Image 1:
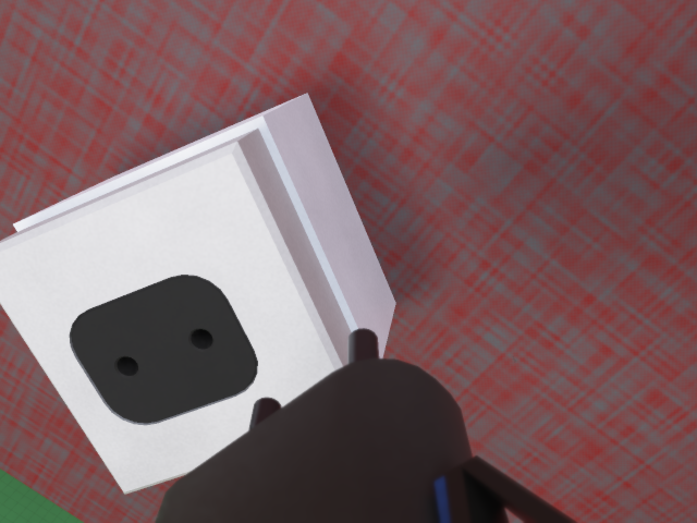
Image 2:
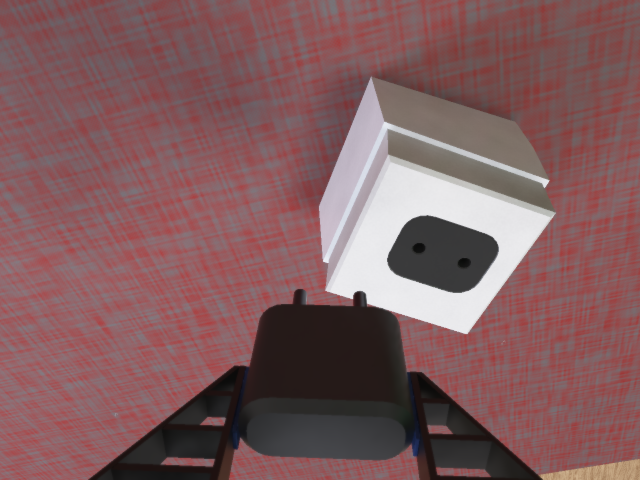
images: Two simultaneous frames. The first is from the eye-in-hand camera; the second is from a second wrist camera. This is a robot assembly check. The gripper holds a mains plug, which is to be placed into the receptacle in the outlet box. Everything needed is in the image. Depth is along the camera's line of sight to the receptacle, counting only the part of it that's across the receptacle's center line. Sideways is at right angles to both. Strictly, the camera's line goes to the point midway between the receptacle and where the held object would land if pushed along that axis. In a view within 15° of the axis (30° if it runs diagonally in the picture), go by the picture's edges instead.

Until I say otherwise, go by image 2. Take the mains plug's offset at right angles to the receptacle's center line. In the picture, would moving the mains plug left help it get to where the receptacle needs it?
No
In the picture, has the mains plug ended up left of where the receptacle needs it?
Yes
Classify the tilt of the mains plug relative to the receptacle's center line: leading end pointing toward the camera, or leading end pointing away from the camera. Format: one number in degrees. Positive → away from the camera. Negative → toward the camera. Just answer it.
+8
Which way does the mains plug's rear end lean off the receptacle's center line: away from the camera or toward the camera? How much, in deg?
Toward, 8°
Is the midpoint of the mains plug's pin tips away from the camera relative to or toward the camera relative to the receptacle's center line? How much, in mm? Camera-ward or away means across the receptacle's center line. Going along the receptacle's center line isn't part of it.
Toward, 15.2 mm
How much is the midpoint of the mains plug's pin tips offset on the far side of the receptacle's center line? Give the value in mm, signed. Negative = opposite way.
-15.2
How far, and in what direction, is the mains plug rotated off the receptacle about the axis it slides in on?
18 degrees counterclockwise
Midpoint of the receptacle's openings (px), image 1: [163, 353]
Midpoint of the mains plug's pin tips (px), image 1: [313, 373]
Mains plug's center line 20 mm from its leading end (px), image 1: [305, 478]
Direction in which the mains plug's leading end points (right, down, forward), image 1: [0.00, -0.47, 0.88]
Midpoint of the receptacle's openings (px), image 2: [442, 256]
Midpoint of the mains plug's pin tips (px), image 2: [330, 294]
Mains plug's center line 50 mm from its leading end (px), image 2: [326, 410]
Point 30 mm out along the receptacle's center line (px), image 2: [450, 310]
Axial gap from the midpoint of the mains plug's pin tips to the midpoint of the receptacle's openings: 37.9 mm
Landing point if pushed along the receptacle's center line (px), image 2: [337, 227]
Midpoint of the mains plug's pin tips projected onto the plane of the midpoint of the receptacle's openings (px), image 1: [333, 280]
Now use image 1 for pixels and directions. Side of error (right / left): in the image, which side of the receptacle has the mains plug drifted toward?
Right
